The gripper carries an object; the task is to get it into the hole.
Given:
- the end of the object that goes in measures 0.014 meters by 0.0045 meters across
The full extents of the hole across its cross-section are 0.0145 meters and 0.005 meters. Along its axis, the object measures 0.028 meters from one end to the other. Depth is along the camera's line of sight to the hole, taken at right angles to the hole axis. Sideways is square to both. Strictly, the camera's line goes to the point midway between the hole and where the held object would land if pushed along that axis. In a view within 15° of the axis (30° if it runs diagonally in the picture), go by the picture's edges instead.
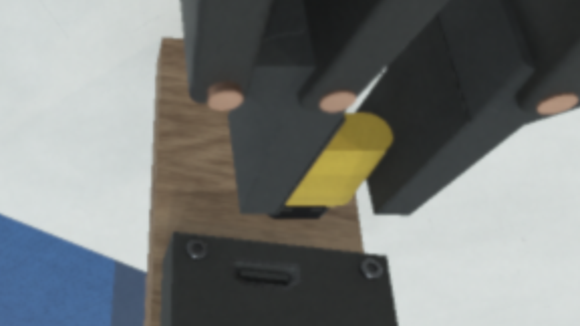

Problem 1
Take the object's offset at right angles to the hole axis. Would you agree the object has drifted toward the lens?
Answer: No

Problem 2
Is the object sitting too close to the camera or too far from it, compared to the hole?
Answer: Too far

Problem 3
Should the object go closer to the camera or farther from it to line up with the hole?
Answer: Closer

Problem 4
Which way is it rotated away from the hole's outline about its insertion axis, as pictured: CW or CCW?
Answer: CCW

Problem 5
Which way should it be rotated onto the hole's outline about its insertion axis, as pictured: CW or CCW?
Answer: CW

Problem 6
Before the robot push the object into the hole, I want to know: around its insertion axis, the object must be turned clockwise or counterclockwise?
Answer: Clockwise

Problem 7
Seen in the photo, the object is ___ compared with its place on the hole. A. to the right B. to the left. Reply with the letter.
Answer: B
